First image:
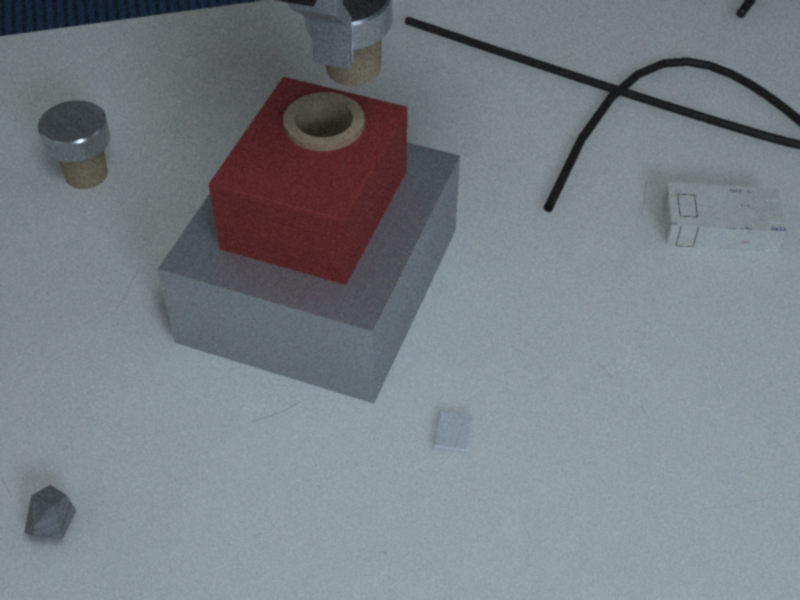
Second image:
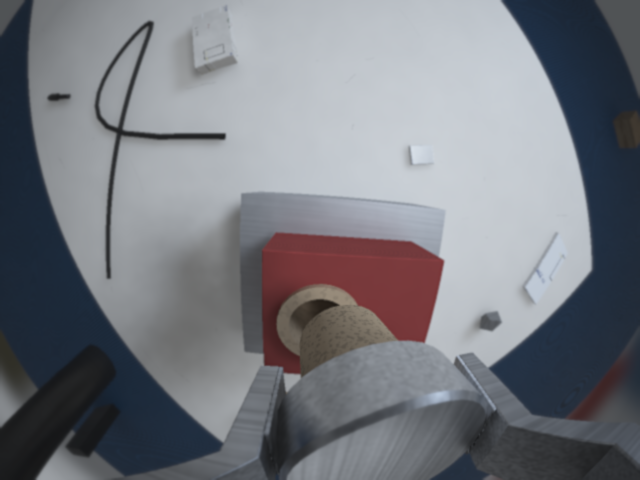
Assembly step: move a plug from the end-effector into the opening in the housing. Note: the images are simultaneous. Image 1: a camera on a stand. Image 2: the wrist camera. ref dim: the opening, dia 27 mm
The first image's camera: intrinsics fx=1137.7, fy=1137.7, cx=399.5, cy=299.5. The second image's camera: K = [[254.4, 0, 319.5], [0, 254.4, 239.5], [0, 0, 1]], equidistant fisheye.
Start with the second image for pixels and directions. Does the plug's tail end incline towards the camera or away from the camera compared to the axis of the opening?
Away

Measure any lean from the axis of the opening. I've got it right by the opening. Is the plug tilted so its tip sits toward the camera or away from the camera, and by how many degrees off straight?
Tip toward the camera, 2°
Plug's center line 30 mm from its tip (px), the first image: [348, 12]

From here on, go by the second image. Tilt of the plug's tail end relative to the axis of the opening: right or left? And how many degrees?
Right, 6°

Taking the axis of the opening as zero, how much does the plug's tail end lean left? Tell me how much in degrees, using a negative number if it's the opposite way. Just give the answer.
-6
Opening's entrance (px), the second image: [319, 326]
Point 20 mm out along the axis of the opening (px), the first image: [321, 83]
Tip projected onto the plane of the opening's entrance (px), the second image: [332, 290]
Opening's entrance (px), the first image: [323, 118]
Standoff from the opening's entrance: 37.2 mm
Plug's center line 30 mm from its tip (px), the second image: [377, 427]
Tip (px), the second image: [342, 342]
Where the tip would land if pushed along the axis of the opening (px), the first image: [355, 132]
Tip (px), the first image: [353, 66]
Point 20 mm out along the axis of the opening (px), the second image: [321, 354]

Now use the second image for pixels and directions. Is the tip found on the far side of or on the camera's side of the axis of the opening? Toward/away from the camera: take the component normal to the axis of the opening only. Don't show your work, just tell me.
Camera's side

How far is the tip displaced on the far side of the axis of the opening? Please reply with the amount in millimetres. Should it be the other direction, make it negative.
-16.5
